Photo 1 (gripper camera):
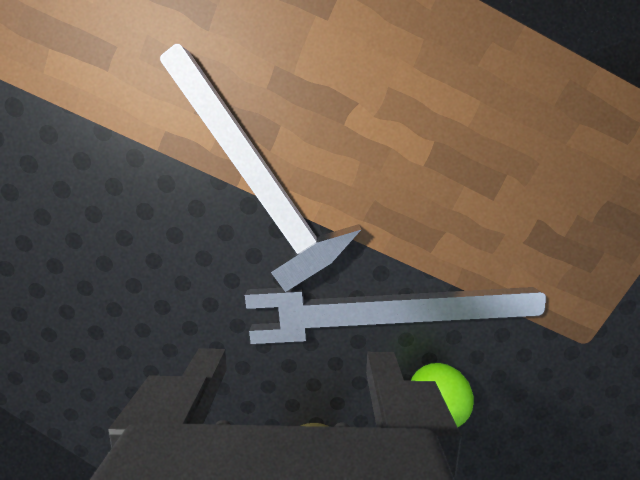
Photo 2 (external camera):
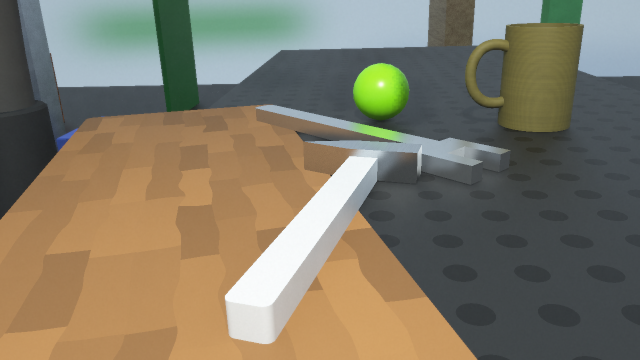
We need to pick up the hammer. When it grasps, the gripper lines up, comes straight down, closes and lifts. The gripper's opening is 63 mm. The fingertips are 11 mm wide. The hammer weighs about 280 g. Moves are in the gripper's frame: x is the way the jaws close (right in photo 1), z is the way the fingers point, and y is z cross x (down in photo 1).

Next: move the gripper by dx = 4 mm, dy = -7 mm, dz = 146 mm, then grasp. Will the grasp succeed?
No

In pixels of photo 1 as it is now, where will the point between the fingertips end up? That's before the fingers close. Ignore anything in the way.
[313, 252]

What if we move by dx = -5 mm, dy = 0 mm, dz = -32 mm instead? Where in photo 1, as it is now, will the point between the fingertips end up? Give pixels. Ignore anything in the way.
[276, 408]

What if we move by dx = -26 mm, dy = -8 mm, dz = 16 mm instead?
[246, 324]

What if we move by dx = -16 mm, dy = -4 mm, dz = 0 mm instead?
[262, 350]

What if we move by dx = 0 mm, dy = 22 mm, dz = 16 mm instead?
[298, 379]
